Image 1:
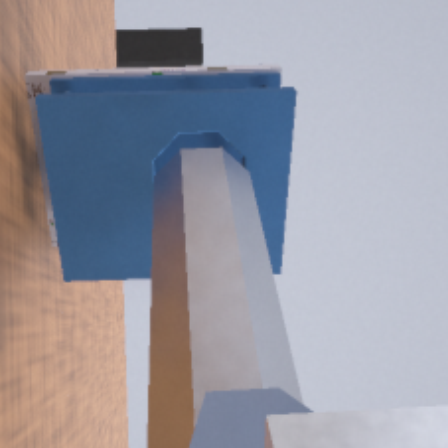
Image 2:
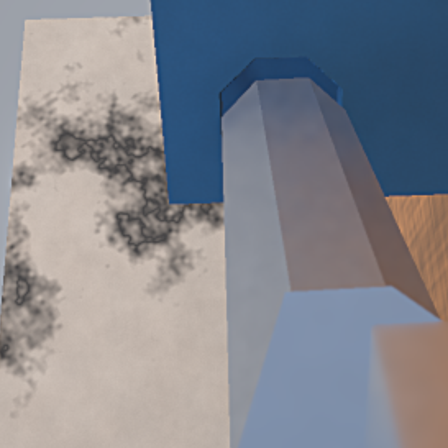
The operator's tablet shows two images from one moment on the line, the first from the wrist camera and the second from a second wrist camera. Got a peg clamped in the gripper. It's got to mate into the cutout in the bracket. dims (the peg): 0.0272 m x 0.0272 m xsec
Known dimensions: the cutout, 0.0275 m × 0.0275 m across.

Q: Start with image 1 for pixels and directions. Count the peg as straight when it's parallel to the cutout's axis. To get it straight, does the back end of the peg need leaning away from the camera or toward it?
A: Toward the camera
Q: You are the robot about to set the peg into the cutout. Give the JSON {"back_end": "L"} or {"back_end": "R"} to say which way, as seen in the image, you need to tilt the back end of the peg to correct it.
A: {"back_end": "R"}
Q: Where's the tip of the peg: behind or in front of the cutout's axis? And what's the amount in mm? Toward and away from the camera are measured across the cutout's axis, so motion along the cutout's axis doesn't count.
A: 0.0 mm
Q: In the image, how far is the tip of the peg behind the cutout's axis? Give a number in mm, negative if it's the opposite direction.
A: 0.0
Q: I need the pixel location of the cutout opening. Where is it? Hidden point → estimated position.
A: (199, 178)
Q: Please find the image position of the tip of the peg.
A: (201, 191)
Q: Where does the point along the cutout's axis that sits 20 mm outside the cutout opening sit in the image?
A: (203, 203)
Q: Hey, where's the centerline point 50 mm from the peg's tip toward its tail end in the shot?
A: (213, 308)
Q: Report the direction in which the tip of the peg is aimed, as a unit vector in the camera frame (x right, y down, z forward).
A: [-0.03, -0.67, 0.74]
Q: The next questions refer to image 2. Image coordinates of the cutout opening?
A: (281, 113)
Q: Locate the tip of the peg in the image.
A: (284, 137)
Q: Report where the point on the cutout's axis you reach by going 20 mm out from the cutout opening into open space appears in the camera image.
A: (287, 159)
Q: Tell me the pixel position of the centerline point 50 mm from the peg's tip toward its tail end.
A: (309, 248)
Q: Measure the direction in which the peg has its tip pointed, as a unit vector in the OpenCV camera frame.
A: [-0.04, -0.38, 0.92]
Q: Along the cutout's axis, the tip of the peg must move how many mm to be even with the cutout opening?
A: 11.2 mm
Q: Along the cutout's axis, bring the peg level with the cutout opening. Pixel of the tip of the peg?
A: (281, 113)
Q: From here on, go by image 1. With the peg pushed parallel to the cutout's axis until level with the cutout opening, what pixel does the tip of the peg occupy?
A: (199, 178)
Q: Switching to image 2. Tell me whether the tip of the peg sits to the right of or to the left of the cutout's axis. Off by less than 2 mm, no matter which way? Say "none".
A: none
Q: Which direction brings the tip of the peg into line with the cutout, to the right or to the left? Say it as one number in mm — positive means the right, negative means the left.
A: 0.0
